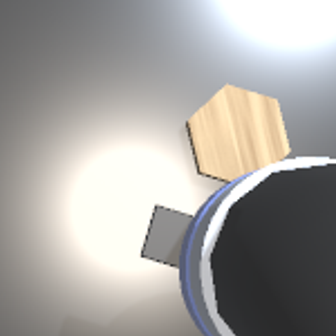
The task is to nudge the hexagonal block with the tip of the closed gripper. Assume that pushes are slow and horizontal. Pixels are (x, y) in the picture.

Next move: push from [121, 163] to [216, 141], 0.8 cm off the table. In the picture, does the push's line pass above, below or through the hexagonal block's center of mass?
Through it

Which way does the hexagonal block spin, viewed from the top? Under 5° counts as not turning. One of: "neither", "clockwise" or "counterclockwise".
neither
